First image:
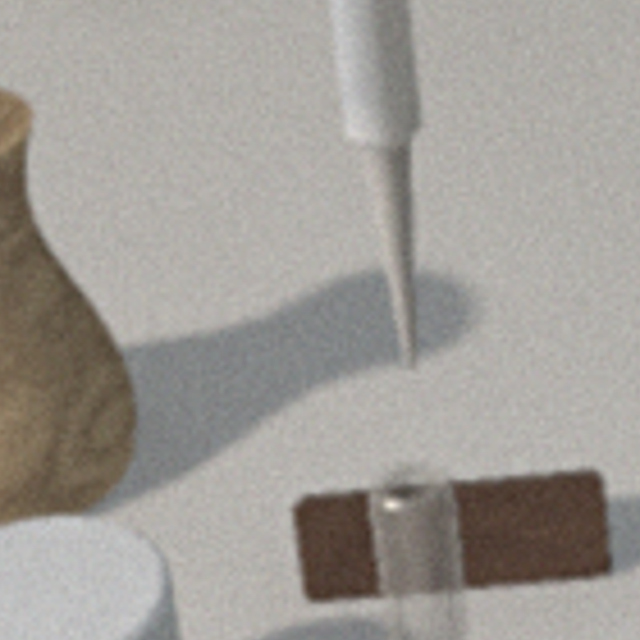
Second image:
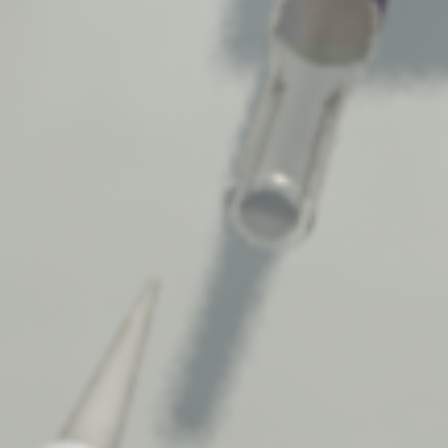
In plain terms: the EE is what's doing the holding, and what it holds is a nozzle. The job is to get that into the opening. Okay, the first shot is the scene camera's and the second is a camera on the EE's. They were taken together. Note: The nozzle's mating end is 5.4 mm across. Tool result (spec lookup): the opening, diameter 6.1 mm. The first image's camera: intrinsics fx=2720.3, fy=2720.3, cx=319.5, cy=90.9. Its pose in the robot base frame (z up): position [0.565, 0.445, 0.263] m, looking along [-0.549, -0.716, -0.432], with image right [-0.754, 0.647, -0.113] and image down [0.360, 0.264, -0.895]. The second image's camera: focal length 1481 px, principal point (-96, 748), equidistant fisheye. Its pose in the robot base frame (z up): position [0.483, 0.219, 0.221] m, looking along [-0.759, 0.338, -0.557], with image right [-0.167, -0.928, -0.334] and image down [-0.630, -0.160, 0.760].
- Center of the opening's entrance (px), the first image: (410, 482)
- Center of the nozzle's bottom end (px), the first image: (412, 367)
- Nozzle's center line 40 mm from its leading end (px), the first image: (373, 33)
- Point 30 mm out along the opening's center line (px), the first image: (383, 253)
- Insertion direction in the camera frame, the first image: [0.11, 0.89, 0.43]
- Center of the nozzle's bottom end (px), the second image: (154, 280)
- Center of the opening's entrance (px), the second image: (268, 214)
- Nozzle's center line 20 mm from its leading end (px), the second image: (102, 410)
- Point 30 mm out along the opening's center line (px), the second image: (216, 384)
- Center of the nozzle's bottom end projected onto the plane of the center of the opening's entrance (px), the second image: (195, 177)
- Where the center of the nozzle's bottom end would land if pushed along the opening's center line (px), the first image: (429, 522)
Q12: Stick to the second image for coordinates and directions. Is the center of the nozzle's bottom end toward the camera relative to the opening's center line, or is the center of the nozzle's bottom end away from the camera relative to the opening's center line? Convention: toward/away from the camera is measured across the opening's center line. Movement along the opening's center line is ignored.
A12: Toward
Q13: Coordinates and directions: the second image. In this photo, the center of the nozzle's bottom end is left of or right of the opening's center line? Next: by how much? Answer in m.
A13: Left, 0.0084 m
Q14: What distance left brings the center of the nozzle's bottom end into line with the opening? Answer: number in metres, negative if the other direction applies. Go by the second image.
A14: -0.0084
